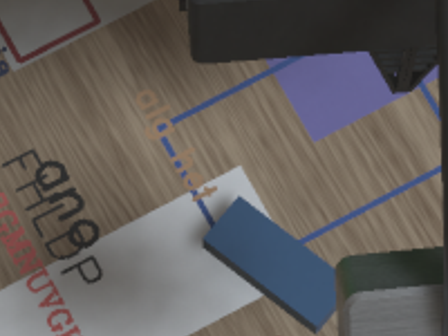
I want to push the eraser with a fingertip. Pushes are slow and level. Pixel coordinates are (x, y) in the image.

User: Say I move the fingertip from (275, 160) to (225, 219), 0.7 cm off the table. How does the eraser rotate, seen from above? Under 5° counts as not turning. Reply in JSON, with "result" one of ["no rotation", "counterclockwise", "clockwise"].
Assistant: {"result": "counterclockwise"}
